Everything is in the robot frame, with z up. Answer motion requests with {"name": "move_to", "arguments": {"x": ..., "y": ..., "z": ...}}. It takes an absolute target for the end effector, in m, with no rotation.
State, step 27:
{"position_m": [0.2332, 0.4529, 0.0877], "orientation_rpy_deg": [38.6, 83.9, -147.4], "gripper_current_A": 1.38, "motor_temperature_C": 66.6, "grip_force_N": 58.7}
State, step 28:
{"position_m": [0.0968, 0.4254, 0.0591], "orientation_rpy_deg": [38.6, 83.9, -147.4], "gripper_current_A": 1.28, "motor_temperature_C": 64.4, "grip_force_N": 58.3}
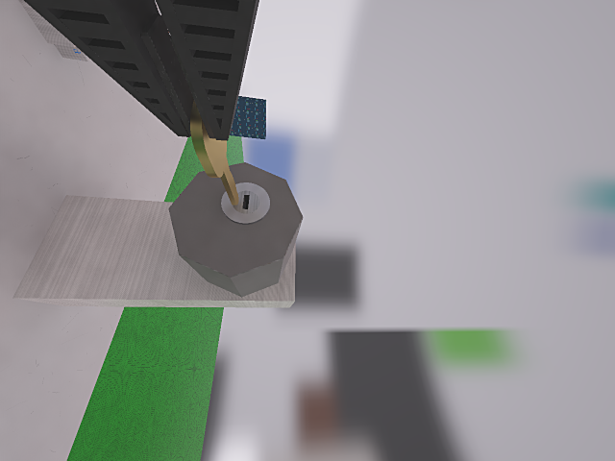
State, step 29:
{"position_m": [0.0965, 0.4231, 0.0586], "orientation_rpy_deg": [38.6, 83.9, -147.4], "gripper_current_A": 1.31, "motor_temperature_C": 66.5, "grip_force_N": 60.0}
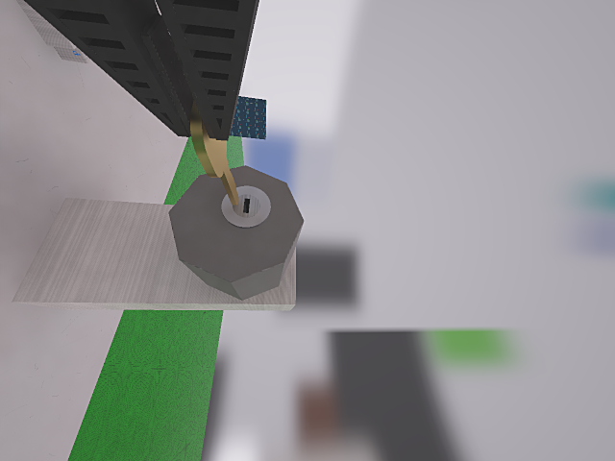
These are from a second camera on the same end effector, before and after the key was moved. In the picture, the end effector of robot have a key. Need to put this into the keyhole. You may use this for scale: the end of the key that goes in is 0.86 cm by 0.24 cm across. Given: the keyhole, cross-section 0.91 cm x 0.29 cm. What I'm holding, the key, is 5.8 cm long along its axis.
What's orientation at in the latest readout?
[38.6, 83.9, -147.4]
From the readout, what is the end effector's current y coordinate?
0.4231 m
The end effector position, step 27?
[0.2332, 0.4529, 0.0877]
